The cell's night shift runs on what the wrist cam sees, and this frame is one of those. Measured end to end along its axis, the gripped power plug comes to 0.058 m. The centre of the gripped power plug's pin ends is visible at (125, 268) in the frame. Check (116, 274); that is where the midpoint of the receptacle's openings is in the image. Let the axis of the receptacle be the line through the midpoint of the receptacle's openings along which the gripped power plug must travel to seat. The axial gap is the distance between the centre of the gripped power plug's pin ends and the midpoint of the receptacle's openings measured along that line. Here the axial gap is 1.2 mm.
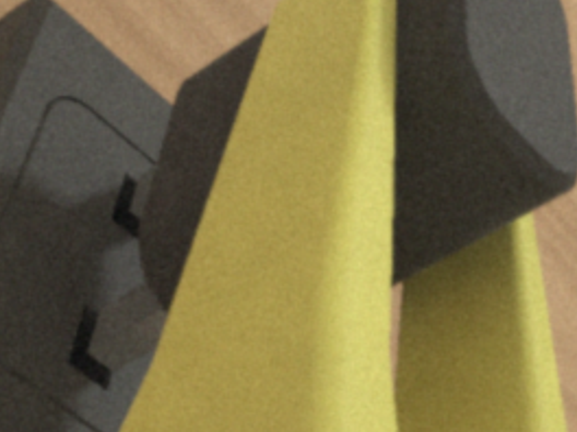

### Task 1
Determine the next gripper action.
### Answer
It's lined up and straight, so guide it straight in.
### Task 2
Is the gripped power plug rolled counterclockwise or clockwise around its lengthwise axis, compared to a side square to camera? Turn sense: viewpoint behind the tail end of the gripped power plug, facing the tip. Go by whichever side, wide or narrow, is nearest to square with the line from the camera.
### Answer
counterclockwise
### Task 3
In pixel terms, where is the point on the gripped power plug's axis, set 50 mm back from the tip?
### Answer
(458, 65)
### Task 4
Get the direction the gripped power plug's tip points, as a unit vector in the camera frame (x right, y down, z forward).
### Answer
[-0.77, 0.50, 0.39]
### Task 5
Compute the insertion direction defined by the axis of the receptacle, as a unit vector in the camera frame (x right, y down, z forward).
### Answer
[-0.78, 0.50, 0.38]
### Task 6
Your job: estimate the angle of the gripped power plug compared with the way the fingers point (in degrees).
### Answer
89°
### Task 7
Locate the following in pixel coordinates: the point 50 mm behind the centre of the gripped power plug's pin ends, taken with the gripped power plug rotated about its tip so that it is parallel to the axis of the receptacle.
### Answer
(461, 67)
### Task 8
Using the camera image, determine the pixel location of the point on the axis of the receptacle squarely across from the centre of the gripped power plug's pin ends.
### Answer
(123, 269)
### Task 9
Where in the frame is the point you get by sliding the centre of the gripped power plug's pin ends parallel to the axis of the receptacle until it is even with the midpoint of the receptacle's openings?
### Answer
(117, 273)
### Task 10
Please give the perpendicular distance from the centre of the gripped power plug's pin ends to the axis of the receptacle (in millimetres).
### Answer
0.3 mm
